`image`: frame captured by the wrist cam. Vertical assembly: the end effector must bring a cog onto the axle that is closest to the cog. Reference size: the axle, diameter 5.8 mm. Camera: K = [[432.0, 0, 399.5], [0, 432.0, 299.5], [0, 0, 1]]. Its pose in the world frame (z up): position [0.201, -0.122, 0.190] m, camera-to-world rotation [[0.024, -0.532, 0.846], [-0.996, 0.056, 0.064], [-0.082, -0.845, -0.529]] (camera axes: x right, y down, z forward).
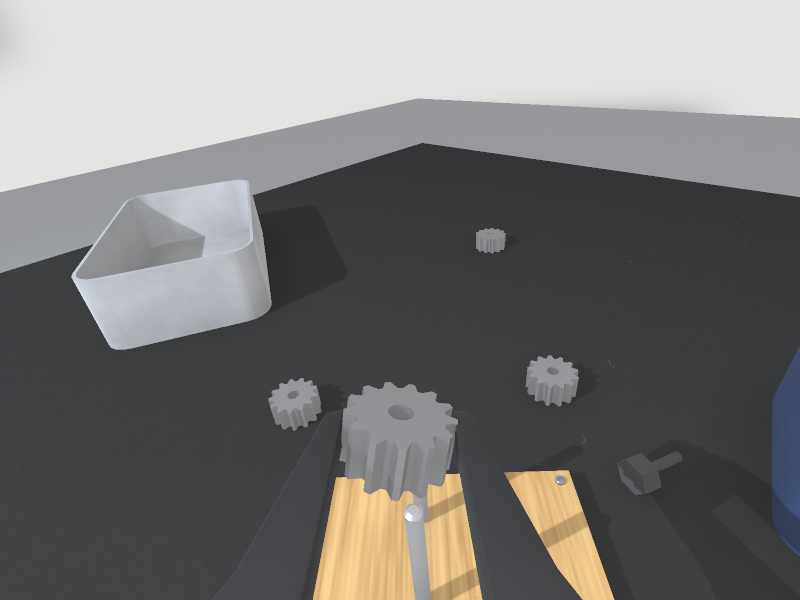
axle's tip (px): (413, 509)
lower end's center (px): (394, 458)
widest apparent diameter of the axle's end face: 11 px
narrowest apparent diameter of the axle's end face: 10 px
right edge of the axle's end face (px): (418, 509)
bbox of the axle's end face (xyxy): [407, 504, 418, 515]
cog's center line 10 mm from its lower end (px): (399, 426)
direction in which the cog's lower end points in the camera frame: [-0.12, 0.94, 0.33]
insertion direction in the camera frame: [0.08, 0.84, 0.53]
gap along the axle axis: 26.9 mm
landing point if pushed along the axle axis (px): (402, 517)

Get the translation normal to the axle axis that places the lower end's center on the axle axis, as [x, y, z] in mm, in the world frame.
[2.5, -3.1, 0.0]

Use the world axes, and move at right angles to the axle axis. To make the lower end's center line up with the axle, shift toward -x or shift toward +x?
+x

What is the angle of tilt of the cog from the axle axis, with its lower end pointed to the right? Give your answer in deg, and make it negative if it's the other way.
-13

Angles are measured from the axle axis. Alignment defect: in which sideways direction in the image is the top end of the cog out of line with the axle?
Right

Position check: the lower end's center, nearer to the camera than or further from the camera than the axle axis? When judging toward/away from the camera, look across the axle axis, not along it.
nearer

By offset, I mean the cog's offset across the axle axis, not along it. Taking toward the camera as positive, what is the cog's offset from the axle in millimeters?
2.0 mm

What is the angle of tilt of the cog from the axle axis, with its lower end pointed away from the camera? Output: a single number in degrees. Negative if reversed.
-11

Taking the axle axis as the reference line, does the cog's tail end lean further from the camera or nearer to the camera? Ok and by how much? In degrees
11° further
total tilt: 17°
